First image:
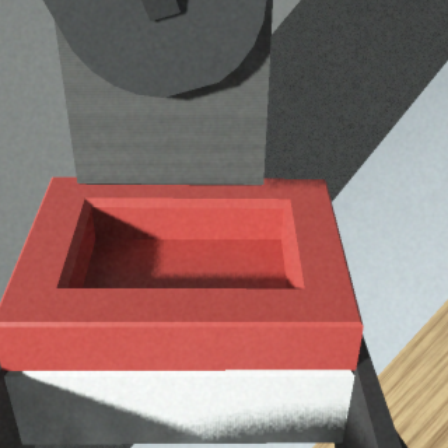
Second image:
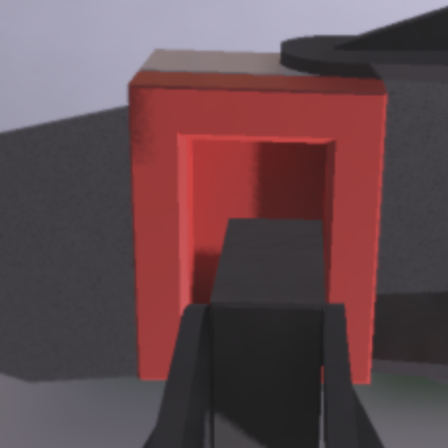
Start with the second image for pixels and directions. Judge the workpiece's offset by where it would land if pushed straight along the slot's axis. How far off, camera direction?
1 mm too far from the camera.

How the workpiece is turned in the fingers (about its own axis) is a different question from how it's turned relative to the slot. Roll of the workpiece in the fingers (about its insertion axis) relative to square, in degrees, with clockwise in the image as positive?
2.1°

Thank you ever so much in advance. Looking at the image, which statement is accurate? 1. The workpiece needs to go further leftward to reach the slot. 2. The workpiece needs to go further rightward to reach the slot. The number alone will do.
1

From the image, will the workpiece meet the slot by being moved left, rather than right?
Yes

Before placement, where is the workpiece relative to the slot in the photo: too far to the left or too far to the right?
It's too far to the right.
